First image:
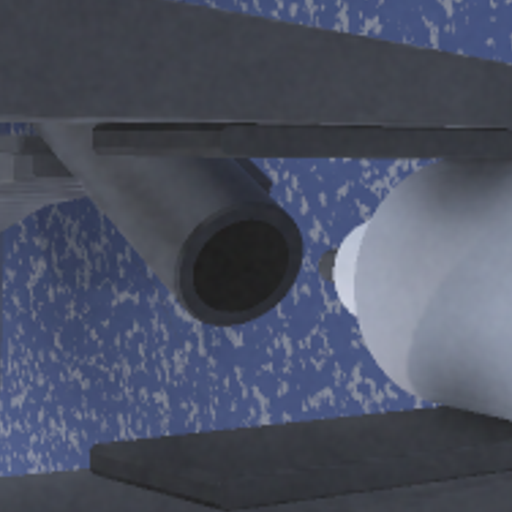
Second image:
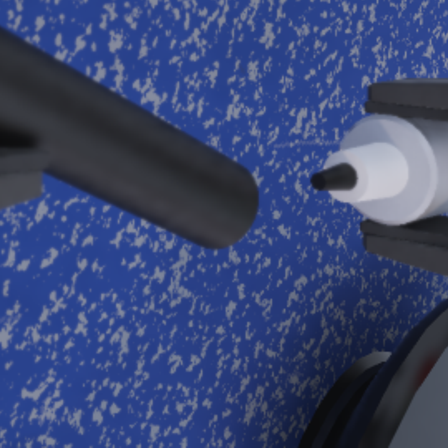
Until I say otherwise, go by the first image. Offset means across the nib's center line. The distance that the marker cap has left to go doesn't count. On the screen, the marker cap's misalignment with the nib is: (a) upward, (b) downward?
(b) downward
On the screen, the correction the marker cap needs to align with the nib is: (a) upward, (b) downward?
(a) upward
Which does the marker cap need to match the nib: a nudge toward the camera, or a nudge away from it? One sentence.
It needs a nudge toward the camera.
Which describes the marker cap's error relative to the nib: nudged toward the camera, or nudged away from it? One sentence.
It's nudged away from the camera.
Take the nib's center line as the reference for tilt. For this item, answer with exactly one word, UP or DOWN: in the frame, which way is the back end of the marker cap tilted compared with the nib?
UP
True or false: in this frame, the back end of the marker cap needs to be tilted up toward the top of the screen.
False
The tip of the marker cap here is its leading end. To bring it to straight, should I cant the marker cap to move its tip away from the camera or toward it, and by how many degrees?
Tip toward the camera, 4°
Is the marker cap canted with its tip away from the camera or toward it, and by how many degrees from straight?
Tip away from the camera, 4°
